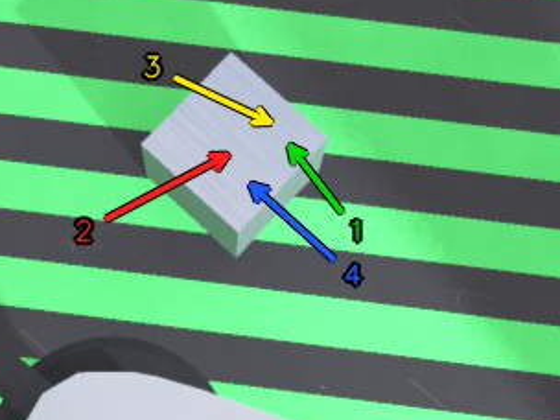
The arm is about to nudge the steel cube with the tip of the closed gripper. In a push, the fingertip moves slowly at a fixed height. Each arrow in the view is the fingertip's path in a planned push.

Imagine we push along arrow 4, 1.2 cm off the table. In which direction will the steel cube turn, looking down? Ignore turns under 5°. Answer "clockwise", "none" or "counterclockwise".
none
